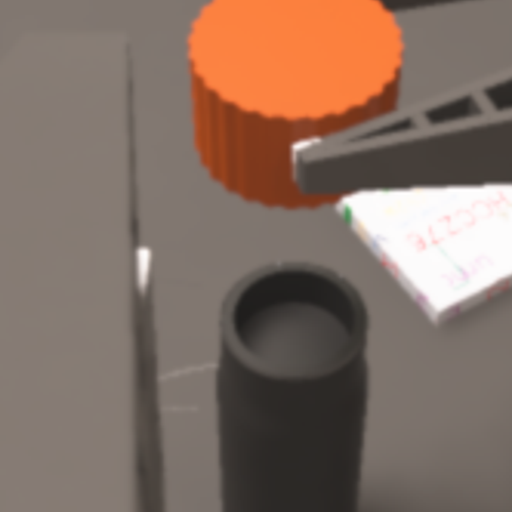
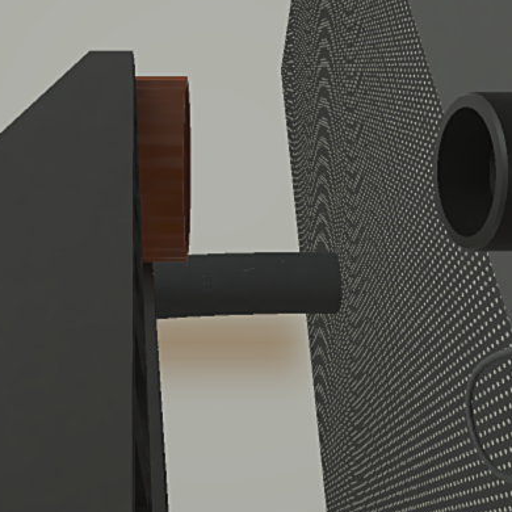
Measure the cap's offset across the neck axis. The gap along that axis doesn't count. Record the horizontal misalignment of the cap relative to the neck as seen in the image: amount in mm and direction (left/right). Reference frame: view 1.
0.8 mm left
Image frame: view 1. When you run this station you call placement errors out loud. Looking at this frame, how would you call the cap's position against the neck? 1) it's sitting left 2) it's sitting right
1
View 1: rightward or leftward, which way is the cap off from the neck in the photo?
leftward
